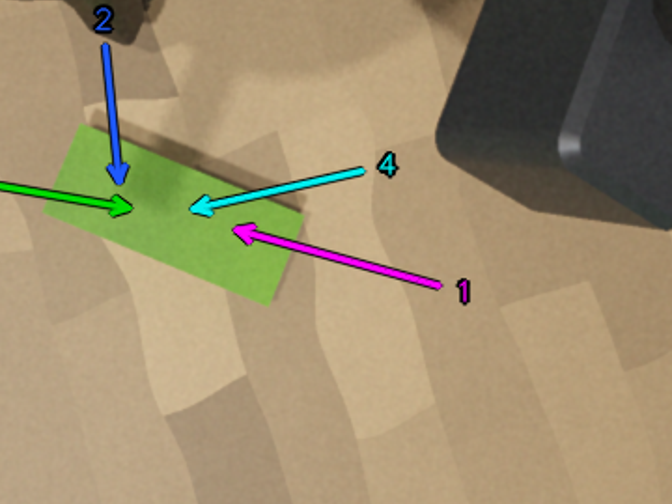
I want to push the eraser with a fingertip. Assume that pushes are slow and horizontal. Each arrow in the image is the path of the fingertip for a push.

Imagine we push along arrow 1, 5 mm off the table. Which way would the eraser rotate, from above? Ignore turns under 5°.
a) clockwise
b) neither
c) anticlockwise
b
